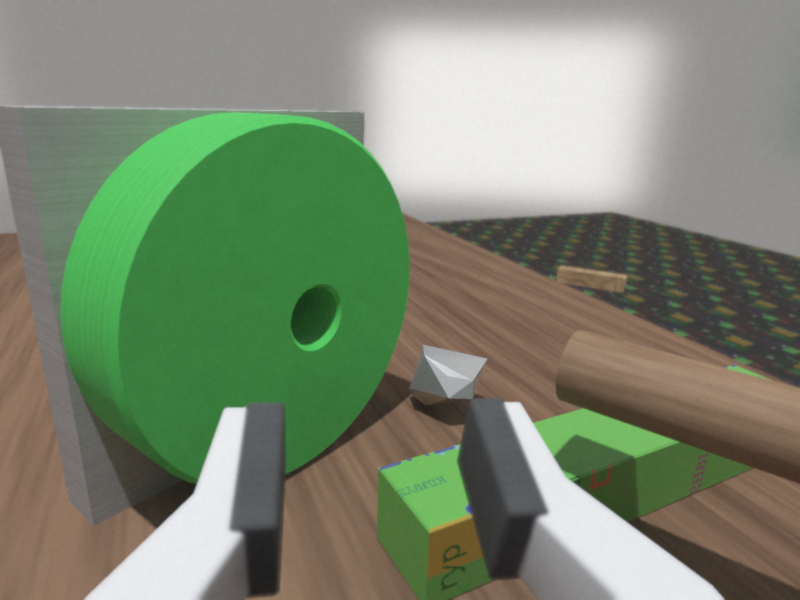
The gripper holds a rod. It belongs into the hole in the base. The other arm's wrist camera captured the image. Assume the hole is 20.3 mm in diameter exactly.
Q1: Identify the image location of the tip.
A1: [571, 365]

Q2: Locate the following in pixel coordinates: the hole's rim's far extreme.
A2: [336, 323]

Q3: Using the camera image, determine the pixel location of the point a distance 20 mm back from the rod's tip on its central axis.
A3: [648, 388]

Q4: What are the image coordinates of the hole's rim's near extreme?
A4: [295, 311]

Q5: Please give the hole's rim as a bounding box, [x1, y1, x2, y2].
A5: [293, 287, 338, 347]

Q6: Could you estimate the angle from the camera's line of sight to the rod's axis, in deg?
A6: 72.1°

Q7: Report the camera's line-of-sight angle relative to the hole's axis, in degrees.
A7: 46.8°

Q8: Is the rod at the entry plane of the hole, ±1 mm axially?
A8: no

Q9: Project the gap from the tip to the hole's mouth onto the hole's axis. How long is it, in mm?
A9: 79 mm

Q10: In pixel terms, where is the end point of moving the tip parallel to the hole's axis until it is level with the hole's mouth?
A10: [357, 299]

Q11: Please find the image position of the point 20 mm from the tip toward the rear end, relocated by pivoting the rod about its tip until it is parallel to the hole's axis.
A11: [648, 388]

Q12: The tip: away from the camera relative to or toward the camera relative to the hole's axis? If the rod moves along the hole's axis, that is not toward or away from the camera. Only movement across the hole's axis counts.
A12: away

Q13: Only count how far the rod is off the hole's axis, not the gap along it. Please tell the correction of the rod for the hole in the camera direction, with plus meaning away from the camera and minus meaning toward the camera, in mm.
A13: -17 mm

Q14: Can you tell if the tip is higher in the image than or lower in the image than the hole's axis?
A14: higher

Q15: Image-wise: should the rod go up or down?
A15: Down
